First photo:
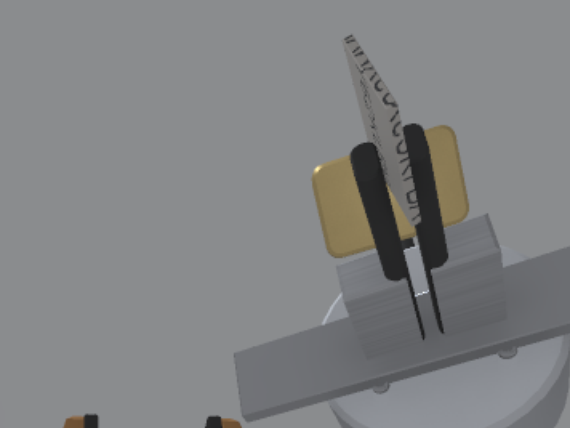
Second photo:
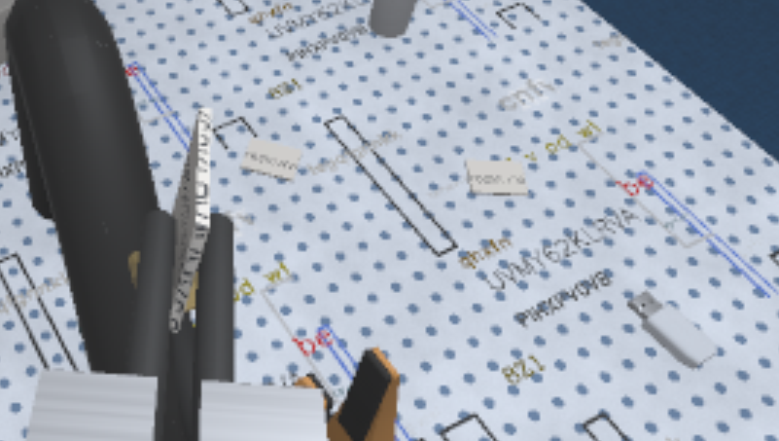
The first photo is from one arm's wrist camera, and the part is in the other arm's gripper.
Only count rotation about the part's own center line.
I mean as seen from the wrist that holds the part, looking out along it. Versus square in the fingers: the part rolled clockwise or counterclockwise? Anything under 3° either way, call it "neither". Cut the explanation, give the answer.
clockwise
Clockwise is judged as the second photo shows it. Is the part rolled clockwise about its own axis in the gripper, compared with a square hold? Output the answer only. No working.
yes
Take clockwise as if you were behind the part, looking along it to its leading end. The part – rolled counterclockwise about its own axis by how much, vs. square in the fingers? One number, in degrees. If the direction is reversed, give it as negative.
-9.5
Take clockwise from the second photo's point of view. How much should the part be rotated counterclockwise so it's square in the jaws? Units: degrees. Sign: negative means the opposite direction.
9.5
